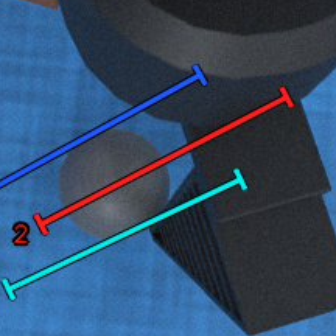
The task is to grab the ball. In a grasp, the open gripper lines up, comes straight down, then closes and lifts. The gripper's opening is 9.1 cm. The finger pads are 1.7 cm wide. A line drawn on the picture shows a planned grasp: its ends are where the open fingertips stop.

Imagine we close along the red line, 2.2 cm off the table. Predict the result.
It's held firmly, and lifts cleanly.
